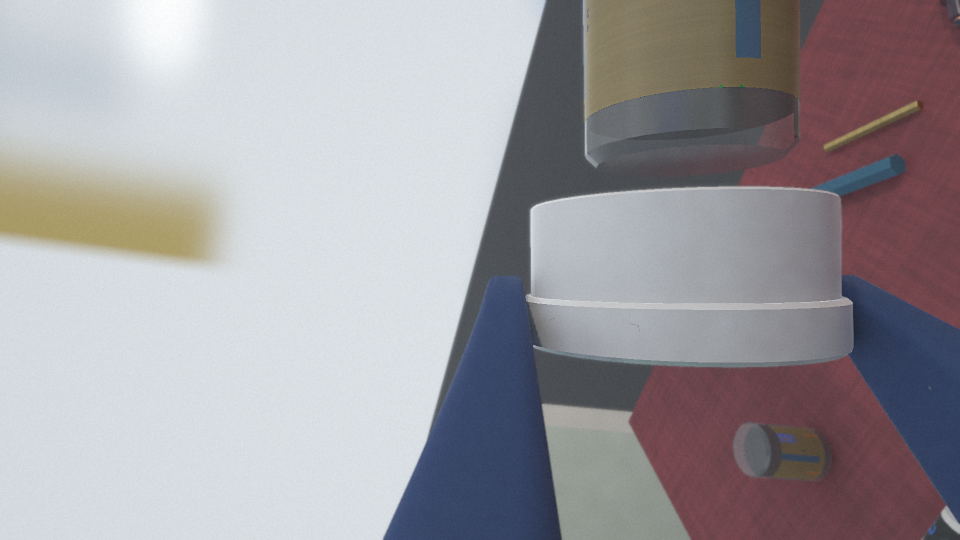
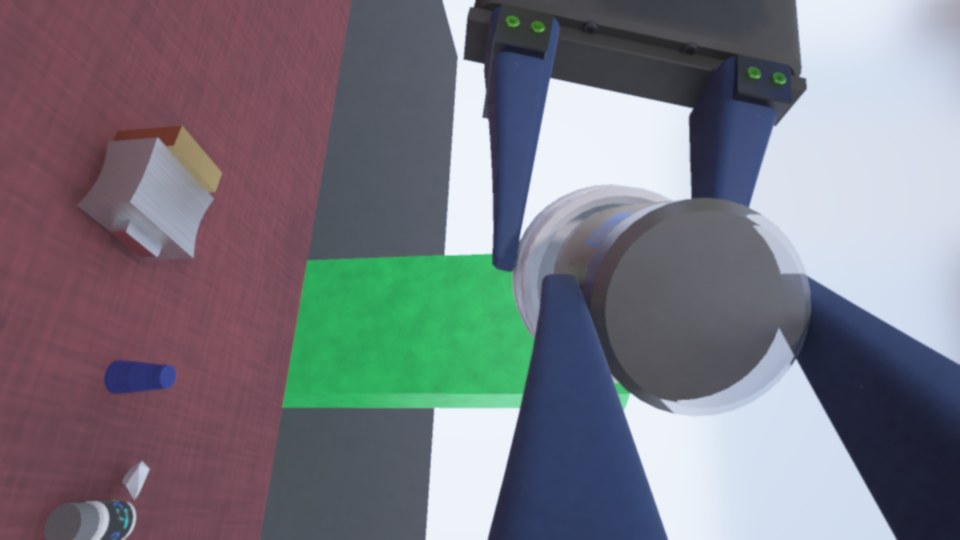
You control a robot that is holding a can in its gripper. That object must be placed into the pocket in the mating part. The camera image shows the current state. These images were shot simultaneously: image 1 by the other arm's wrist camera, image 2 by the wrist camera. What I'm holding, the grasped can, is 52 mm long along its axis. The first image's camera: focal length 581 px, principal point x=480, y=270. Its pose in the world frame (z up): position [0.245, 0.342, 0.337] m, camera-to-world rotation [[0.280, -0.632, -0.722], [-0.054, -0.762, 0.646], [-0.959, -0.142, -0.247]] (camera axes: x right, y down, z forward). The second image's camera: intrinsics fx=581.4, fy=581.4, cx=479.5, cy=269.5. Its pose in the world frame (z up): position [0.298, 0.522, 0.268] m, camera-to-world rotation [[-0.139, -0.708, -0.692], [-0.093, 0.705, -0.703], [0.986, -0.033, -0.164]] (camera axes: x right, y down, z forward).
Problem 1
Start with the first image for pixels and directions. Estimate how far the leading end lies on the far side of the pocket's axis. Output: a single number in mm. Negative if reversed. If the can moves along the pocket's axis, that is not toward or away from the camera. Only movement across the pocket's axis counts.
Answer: -1.9
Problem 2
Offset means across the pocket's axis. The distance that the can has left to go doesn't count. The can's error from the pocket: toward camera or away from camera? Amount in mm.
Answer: Toward camera, 1.9 mm.
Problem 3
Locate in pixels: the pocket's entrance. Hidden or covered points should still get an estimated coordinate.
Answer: x=673, y=206
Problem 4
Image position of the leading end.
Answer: x=686, y=163
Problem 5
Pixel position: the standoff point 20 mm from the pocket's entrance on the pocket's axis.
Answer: x=672, y=94
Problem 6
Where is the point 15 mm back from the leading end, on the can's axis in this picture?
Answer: x=685, y=77
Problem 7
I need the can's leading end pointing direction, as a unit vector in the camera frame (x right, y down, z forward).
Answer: [0.01, 1.00, 0.00]
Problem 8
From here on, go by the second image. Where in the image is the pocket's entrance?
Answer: x=620, y=285
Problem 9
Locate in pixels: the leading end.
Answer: x=623, y=277
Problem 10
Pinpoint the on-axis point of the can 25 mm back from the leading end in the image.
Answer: x=653, y=289
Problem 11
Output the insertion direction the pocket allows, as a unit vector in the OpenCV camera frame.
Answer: [0.01, -0.08, 1.00]
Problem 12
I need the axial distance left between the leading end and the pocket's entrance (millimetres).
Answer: 7.2
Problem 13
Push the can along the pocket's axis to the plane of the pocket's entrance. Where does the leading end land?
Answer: x=616, y=275
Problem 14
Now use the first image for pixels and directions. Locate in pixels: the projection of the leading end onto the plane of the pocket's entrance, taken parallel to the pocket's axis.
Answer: x=687, y=204
